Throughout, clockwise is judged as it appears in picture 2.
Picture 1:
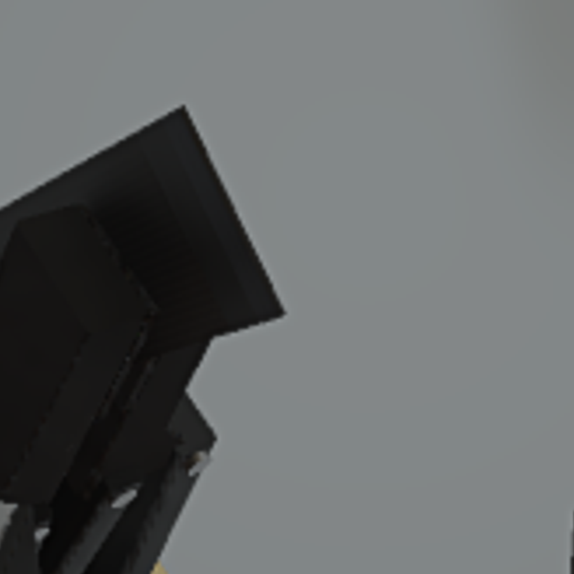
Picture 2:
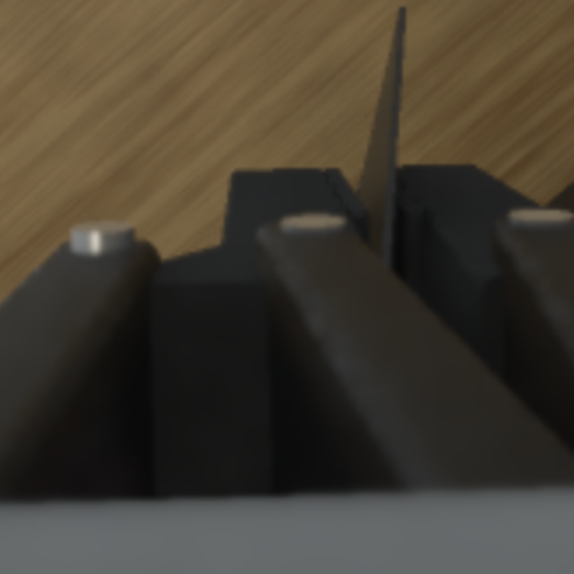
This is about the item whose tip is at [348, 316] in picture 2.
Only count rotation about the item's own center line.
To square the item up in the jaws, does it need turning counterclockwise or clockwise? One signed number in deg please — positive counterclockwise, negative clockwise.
8
